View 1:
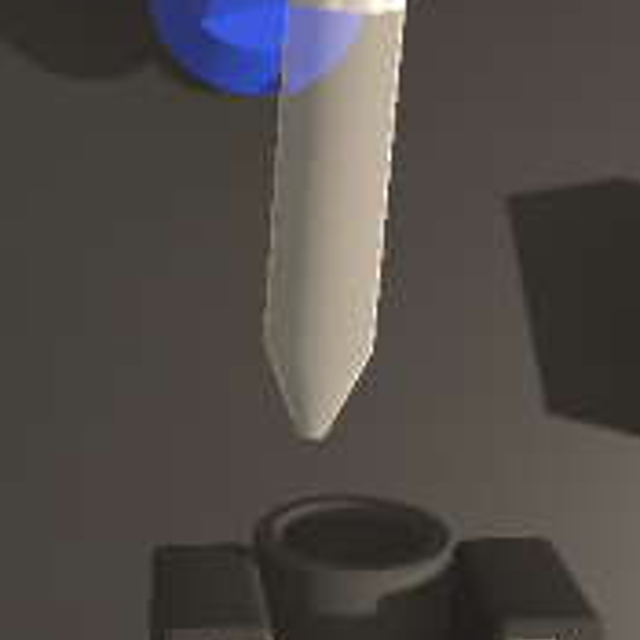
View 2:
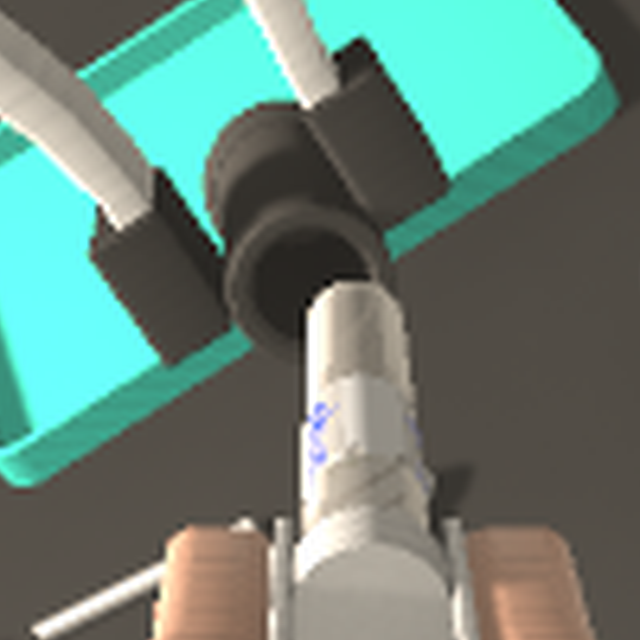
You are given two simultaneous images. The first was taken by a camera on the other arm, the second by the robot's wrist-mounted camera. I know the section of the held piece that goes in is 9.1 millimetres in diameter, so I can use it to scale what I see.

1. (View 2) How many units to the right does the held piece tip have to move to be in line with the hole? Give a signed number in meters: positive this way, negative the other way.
-0.004

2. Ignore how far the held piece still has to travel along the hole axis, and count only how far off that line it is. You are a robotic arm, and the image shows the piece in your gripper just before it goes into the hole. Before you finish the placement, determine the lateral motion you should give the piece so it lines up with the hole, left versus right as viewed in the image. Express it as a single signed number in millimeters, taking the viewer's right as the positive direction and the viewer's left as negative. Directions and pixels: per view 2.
-4 mm

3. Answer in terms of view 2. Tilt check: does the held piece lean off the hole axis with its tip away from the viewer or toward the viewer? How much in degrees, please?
4.1° away

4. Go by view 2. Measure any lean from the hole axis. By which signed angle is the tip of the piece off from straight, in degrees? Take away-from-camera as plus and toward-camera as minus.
+4.1°

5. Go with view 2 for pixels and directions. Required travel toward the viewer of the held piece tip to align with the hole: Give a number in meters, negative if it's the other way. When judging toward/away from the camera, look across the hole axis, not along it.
-0.001
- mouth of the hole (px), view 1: (353, 530)
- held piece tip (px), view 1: (311, 433)
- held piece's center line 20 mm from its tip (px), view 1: (329, 208)
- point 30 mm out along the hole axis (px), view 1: (365, 189)
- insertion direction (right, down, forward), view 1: [-0.01, 0.97, 0.26]
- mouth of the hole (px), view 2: (312, 288)
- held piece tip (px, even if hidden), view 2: (354, 301)
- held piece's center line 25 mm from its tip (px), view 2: (358, 383)
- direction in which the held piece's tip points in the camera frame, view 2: [0.00, -0.32, 0.95]
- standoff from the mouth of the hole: 0.009 m
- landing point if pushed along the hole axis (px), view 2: (346, 272)
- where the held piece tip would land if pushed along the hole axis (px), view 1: (308, 529)
